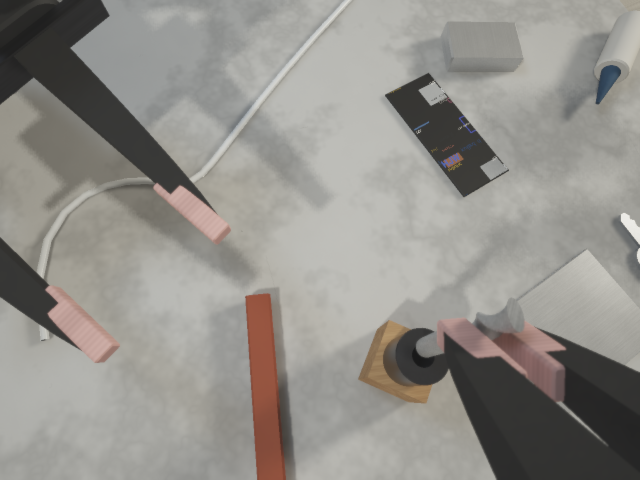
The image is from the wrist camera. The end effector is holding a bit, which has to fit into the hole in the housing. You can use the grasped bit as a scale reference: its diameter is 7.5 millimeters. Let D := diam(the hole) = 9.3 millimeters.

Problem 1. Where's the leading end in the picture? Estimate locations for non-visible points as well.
(425, 347)

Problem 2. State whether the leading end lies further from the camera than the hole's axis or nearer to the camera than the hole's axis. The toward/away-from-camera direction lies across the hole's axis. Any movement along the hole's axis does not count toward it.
nearer

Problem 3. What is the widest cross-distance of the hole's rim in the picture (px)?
24

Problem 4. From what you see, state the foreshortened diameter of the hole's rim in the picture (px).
22

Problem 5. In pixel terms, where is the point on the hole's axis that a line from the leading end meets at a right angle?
(430, 353)

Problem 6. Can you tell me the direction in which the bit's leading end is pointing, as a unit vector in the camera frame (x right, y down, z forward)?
[-0.02, 0.32, 0.95]

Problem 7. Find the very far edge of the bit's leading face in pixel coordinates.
(432, 345)

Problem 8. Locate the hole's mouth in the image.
(423, 355)

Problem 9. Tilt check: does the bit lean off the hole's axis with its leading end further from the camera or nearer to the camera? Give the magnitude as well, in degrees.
3° further

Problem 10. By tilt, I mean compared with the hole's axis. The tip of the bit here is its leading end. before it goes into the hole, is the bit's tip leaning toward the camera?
no

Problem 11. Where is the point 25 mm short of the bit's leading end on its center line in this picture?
(444, 340)

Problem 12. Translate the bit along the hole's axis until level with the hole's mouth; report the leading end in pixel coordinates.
(418, 350)

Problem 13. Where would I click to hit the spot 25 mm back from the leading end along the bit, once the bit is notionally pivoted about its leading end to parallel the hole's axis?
(447, 339)

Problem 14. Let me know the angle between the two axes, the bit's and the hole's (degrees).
3
